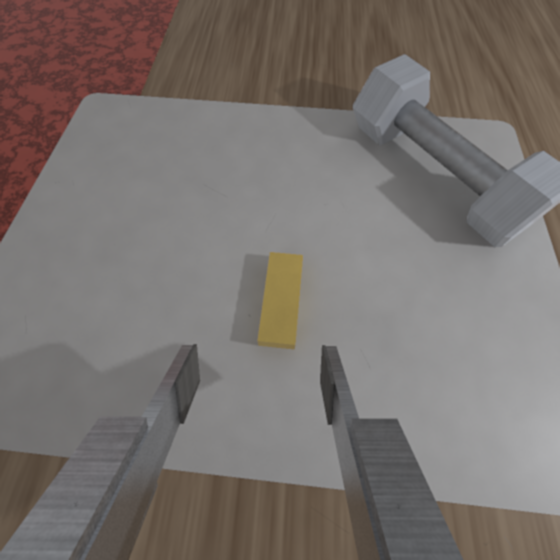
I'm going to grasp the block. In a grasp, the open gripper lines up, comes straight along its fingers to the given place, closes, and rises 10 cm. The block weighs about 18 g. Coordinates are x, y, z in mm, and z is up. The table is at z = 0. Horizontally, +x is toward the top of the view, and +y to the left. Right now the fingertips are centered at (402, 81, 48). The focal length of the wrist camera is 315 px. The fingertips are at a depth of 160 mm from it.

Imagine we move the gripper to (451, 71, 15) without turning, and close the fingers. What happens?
It's held firmly, and lifts cleanly.
